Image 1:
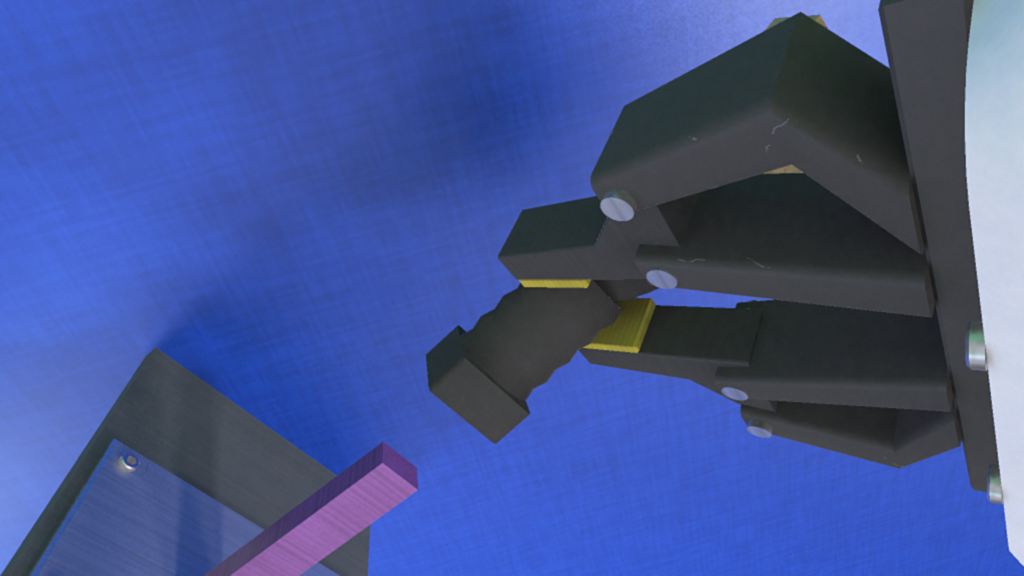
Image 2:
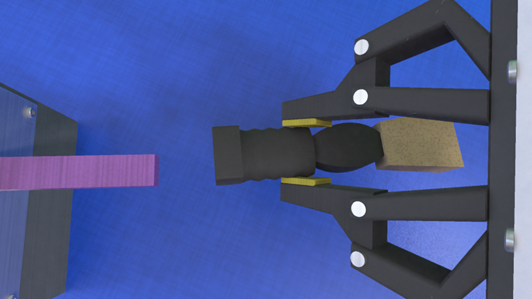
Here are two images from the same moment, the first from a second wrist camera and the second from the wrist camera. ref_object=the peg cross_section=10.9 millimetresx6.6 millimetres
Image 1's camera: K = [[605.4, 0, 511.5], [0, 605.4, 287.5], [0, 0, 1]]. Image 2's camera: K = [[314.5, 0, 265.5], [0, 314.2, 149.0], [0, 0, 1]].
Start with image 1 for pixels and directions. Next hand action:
Swing the held attachment's back end 5.0° toward the bottom of the picture, pivoting on its leading end. Twist it 4.1° anticlockwise, as seen from its back end. Move the held attachment 3.9 mm toward the bottom of the picture and 2.3 mm away from the viewer. Then slide it straight on.

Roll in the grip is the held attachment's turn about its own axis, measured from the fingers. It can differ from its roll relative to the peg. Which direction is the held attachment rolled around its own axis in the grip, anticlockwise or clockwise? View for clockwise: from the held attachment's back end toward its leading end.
Clockwise

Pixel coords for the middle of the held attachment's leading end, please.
(459, 398)

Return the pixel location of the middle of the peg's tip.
(400, 465)

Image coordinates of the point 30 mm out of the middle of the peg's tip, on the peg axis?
(510, 385)

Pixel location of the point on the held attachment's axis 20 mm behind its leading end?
(531, 334)

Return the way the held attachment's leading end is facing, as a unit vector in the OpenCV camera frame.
[-0.73, 0.67, 0.13]

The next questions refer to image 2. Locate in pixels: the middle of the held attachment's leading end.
(213, 157)

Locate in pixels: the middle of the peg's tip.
(156, 170)

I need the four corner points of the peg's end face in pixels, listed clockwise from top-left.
(154, 154), (159, 157), (158, 186), (153, 185)

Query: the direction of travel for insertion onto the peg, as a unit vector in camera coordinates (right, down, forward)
[-1.00, 0.02, -0.08]

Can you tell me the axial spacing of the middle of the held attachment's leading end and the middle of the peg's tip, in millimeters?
20.2 mm

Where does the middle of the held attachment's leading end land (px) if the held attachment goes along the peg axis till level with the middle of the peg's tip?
(157, 158)

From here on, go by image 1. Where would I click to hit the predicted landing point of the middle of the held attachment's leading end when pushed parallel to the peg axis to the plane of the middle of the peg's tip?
(386, 453)
